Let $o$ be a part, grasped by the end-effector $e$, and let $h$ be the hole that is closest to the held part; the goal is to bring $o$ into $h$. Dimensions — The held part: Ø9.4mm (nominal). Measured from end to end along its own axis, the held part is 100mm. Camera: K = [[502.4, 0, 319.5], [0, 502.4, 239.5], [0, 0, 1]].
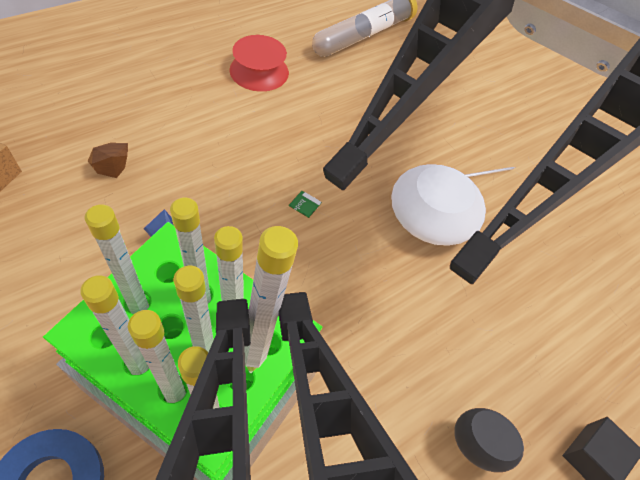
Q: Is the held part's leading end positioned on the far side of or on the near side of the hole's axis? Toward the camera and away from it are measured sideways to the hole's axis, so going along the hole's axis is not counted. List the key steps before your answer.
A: Lower end at x=250, y=371, hole at x=240, y=378
Gap along the axis ≈ 10.6 mm
Pushed straight in, it lands at x=250, y=379
Its miss has a component of 2.2 px to the near side
Scale that way ≈ 2.35 px/mm
Offset = 2.2 / 2.35 = 0.9 mm
So: near side
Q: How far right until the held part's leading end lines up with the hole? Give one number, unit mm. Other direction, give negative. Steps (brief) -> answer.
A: Lower end at x=250, y=371, hole at x=240, y=378
Gap along the axis ≈ 10.6 mm
Pushed straight in, it lands at x=250, y=379
Its miss has a component of 9.9 px right
Scale that way ≈ 2.4 px/mm
Offset = 9.9 / 2.4 = 4.1 mm
So: -4.1
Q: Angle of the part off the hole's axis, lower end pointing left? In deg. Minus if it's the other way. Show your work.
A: Lower end at x=250, y=371
50 mm back along its center line: x=261, y=322
If it were straight, that would be at x=250, y=323
The difference has a component of 10.8 px right
At about 3.13 px/mm, that's 10.8 / 3.13 = 3.5 mm
Its rear end leans asin(3.5 / 50) = 4° that way, so its lower end points left
So: 4
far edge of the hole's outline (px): x=240, y=365
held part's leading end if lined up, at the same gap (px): x=240, y=370
